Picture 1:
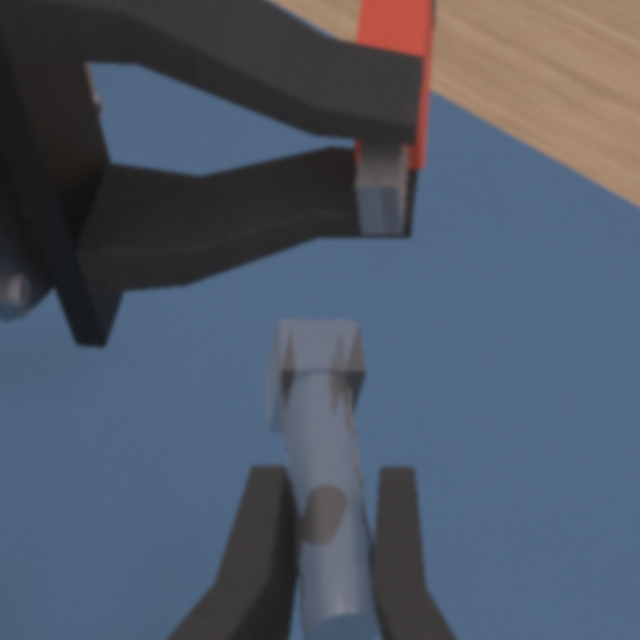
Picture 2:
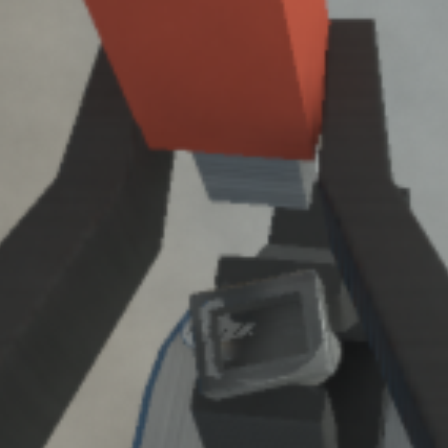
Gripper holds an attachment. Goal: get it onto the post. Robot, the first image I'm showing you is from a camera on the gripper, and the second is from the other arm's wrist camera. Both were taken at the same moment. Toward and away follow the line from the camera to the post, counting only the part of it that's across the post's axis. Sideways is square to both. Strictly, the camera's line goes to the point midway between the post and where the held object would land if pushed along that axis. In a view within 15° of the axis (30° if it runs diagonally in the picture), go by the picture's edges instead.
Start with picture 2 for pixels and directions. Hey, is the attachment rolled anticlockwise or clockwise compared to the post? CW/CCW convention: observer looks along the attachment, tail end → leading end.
Clockwise
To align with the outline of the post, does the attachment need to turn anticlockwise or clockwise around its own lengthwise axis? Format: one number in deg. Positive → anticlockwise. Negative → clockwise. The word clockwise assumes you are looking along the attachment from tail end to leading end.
16
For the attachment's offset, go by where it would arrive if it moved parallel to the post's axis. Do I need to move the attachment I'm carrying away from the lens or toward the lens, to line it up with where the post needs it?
I need to move it away from the lens.
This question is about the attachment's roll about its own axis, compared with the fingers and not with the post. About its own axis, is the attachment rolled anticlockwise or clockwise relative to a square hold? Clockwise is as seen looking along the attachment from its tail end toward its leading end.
Clockwise
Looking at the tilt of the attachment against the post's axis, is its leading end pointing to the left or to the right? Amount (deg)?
4° left
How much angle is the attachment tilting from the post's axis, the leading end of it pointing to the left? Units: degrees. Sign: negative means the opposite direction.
4
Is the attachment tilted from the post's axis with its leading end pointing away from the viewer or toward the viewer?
Toward
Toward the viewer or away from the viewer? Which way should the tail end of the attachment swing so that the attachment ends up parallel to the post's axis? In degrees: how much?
11° toward
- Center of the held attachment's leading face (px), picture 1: (310, 351)
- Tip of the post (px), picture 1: (379, 211)
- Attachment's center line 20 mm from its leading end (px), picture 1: (324, 475)
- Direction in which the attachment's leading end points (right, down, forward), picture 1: [-0.18, -0.80, 0.56]
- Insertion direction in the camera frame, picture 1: [0.02, -0.80, 0.60]
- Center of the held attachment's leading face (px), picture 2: (258, 331)
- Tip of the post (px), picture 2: (264, 175)
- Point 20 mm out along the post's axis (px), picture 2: (284, 246)
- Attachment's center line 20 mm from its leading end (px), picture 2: (277, 346)
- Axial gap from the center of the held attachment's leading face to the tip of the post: 25 mm
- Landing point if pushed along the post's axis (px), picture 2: (228, 250)
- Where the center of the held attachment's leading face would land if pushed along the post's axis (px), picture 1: (328, 221)
